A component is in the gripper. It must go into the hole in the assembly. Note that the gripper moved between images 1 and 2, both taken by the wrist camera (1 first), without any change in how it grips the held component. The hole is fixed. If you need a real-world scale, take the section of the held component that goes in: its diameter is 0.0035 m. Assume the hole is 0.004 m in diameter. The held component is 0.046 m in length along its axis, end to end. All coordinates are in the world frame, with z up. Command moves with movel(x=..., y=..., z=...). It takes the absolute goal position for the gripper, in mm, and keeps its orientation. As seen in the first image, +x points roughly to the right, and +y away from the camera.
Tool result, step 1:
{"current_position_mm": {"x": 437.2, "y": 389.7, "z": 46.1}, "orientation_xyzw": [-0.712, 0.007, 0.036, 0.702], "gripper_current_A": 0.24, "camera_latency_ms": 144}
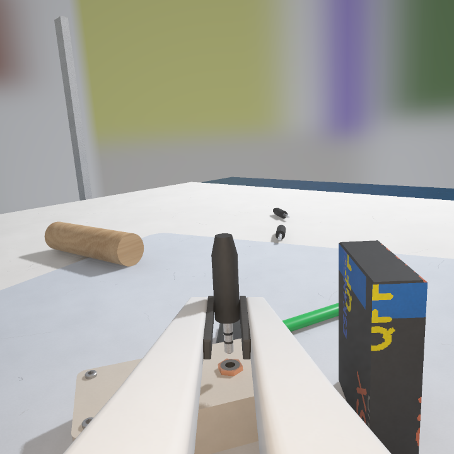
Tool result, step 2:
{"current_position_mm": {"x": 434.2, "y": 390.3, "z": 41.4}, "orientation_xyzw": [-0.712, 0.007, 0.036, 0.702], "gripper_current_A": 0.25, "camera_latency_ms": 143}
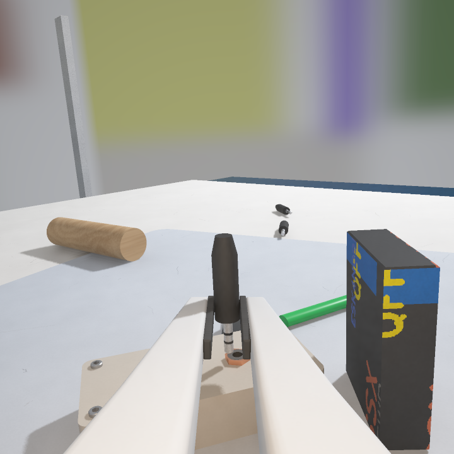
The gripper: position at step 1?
{"x": 437.2, "y": 389.7, "z": 46.1}

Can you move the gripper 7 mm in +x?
movel(x=441.2, y=390.3, z=41.4)
